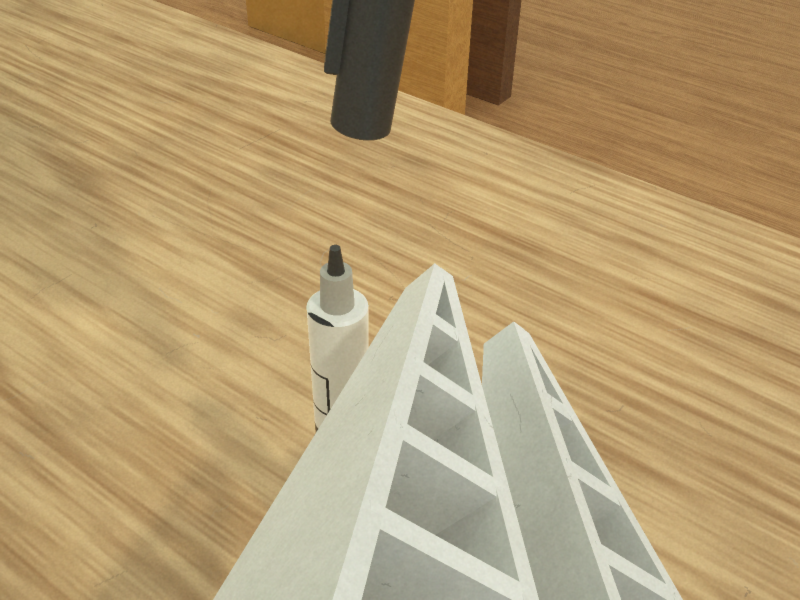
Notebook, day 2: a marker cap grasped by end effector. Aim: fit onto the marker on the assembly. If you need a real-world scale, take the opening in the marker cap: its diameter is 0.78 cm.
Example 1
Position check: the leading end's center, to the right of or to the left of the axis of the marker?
right

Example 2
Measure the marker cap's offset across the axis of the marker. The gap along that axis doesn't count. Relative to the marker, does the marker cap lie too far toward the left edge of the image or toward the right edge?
It lies too far toward the right edge.

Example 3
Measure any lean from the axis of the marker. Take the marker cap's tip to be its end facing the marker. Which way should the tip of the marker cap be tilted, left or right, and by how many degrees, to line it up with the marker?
Right, 9 degrees

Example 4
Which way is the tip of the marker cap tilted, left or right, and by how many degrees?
Left, 9 degrees

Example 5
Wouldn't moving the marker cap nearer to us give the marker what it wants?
Yes

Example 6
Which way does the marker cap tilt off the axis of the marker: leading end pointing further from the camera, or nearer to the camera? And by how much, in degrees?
3 deg nearer

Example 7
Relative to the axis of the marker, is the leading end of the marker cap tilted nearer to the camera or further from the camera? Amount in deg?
3 deg nearer
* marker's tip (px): (335, 247)
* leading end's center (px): (360, 126)
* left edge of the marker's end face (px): (329, 248)
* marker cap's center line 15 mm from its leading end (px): (373, 44)
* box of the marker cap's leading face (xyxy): [330, 112, 390, 141]
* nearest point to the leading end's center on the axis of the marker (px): (330, 134)
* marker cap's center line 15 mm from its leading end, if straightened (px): (359, 45)
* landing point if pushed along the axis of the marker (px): (362, 239)
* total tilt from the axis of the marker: 10 deg
